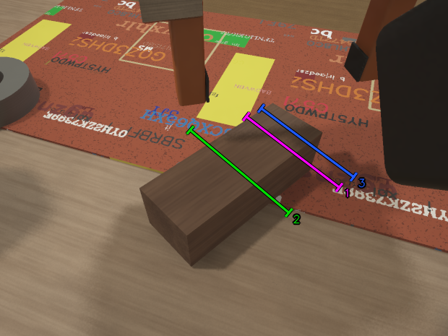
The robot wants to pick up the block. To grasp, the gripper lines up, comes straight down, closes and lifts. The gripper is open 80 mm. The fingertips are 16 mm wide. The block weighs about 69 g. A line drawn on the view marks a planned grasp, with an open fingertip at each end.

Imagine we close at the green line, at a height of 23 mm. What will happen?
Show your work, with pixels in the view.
Open fingertips: (190, 130) and (288, 212)
Way in: clear.
The fingers overlap it by 8 mm from their tips.
Width at the pads: 36 mm
Once gripped, the pads press on it head-on.
Weight: about 69 g
Center of mass: (235, 178), 1 mm horizontally from the middle of where it's gripped
The pads can hold that.
Answer: It's held firmly, and lifts cleanly.
